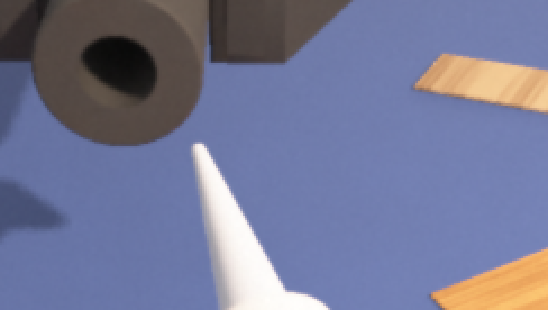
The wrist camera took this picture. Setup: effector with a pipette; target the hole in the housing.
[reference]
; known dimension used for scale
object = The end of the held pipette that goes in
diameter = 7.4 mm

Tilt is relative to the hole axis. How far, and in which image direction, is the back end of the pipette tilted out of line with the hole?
15° to the right
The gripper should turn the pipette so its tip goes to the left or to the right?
So the tip goes to the right.
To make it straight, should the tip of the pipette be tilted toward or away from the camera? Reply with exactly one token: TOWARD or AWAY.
AWAY
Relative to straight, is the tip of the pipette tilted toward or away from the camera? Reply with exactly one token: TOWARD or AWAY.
TOWARD
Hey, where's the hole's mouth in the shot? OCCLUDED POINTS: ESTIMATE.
(117, 72)
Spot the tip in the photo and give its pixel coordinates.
(197, 148)
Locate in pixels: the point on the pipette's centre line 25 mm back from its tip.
(252, 301)
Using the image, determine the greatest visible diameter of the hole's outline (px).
81 px
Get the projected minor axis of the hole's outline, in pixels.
71 px
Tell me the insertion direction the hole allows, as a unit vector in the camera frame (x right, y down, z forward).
[-0.01, -0.58, 0.81]
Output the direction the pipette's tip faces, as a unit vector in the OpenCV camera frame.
[-0.25, -0.66, 0.71]
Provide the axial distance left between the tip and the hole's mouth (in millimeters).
18.1 mm
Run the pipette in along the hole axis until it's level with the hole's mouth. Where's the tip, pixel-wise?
(204, 75)
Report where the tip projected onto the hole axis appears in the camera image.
(101, 145)
